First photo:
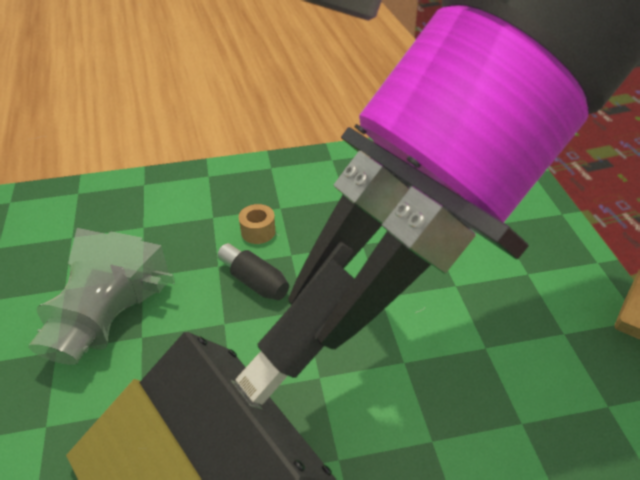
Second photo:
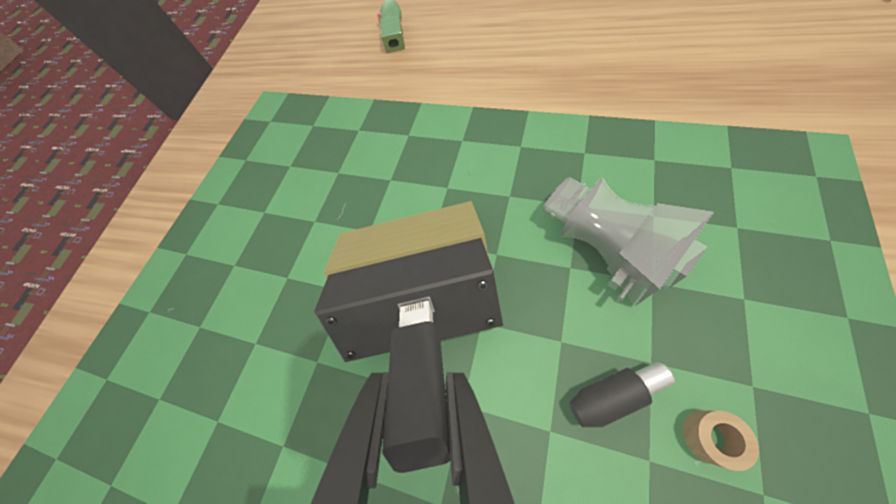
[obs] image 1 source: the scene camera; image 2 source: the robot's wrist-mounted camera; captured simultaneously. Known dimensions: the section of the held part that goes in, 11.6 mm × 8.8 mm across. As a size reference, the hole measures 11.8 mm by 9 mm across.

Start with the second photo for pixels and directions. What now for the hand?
It's lined up and straight, so guide it straight in.
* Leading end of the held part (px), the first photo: x=248, y=392
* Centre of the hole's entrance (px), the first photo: x=246, y=394
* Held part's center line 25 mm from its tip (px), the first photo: x=293, y=341
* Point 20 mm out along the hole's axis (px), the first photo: x=282, y=354
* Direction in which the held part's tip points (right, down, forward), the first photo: [-0.66, 0.75, 0.01]
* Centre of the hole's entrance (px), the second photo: x=416, y=307
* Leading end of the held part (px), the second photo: x=416, y=309
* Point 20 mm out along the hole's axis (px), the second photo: x=416, y=344
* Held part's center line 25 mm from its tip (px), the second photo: x=416, y=358
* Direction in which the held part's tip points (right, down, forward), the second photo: [-0.09, -0.52, 0.85]
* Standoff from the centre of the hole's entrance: 1 mm
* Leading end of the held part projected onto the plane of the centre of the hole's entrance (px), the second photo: x=416, y=307
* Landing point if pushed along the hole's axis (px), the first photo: x=246, y=394
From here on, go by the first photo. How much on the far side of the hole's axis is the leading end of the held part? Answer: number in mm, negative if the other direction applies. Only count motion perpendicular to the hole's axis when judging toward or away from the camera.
0
